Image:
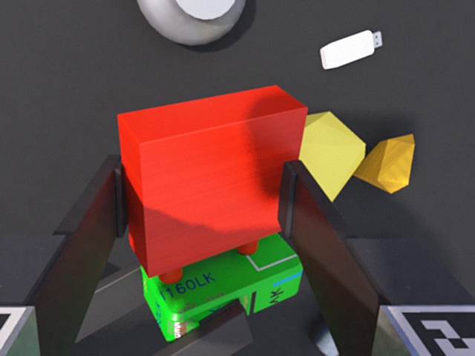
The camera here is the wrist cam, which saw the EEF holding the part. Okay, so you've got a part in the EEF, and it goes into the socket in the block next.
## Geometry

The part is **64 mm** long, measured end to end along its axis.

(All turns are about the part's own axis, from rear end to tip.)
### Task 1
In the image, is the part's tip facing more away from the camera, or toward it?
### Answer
away
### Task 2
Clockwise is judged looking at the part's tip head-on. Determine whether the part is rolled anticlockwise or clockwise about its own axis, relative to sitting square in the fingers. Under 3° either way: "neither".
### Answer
clockwise
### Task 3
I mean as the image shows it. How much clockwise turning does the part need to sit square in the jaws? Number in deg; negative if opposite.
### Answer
27
